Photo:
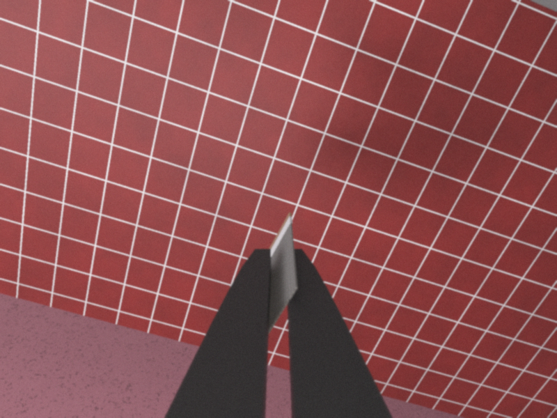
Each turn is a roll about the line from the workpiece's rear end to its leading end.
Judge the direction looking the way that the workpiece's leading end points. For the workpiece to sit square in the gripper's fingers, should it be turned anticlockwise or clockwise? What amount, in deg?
27° anticlockwise

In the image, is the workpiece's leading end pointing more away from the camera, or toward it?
Away

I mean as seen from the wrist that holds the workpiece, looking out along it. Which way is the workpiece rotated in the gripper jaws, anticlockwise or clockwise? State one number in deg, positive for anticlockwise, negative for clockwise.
-27

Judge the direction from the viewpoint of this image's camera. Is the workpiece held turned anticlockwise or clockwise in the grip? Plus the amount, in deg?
27° clockwise
